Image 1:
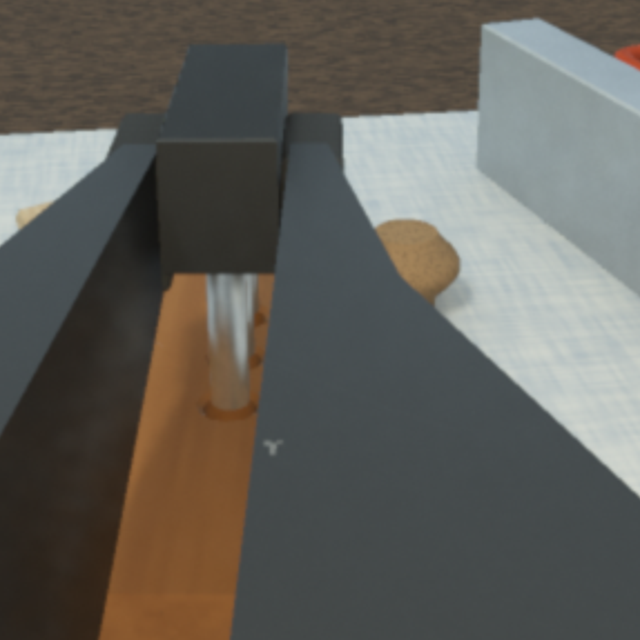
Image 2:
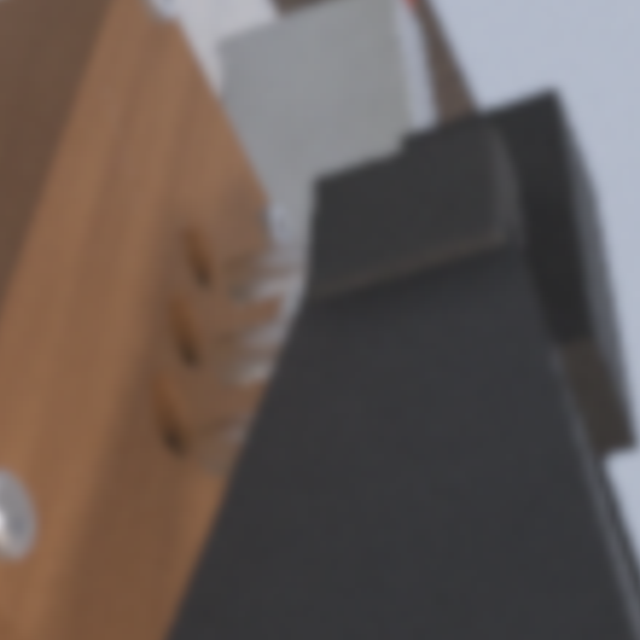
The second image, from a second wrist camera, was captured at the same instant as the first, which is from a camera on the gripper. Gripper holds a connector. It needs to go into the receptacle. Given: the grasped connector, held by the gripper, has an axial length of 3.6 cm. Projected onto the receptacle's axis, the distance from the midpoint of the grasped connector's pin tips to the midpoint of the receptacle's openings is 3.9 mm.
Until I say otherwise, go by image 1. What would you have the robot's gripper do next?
Shift the connector 5.5 mm away from the camera. Then slide it straight in.
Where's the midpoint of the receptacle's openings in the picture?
(236, 356)
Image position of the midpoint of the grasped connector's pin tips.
(236, 351)
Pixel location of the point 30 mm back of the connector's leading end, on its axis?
(229, 134)
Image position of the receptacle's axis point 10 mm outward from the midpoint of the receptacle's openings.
(233, 290)
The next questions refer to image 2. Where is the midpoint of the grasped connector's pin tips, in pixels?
(220, 361)
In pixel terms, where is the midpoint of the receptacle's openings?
(186, 330)
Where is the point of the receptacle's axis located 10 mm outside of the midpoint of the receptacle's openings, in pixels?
(282, 303)
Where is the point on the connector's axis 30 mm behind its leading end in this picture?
(530, 272)
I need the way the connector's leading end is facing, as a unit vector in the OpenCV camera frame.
[-0.94, 0.30, 0.17]
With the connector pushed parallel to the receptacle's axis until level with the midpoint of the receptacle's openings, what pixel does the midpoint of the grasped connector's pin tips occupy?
(182, 371)
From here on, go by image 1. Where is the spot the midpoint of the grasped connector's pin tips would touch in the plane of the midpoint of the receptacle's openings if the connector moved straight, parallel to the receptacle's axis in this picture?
(237, 377)
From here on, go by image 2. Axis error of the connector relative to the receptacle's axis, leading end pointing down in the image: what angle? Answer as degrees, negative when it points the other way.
0
